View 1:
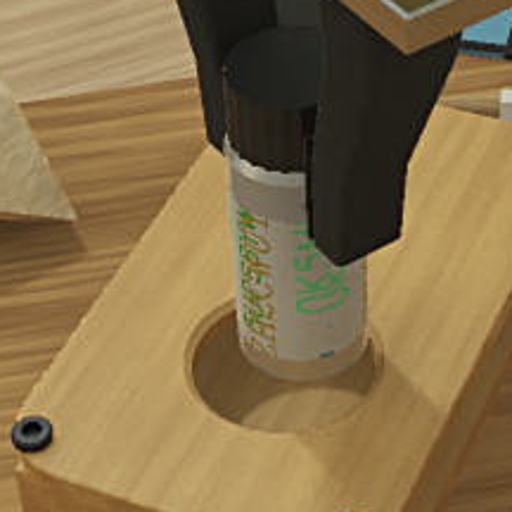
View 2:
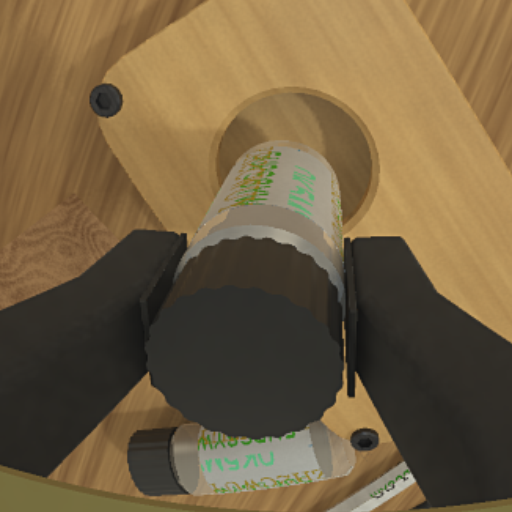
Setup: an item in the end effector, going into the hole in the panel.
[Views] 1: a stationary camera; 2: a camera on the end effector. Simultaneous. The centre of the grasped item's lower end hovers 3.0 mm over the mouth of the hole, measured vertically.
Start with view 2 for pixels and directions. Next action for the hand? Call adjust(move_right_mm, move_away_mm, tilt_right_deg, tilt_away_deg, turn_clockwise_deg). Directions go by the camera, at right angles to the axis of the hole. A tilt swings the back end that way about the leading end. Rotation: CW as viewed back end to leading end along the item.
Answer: adjust(1.0, -3.3, 0, 0, 0)
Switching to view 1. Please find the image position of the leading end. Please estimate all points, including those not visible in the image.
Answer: (304, 342)
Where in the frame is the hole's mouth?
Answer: (283, 357)
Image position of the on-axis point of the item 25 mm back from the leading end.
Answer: (298, 228)
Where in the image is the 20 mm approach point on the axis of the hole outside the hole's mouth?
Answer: (278, 268)
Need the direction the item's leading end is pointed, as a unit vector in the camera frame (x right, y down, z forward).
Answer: [0.06, 0.79, 0.61]
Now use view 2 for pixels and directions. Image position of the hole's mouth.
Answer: (293, 171)
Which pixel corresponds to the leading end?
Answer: (283, 191)
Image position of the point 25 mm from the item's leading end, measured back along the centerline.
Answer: (271, 244)
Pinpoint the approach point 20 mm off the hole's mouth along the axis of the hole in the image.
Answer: (286, 207)
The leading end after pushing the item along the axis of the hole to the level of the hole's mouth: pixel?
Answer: (284, 186)
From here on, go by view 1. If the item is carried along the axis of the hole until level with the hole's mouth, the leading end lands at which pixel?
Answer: (304, 355)
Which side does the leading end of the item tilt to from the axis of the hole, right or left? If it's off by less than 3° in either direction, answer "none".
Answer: none
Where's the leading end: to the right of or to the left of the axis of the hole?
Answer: right
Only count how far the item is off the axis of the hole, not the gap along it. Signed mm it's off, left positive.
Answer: -3.5 mm
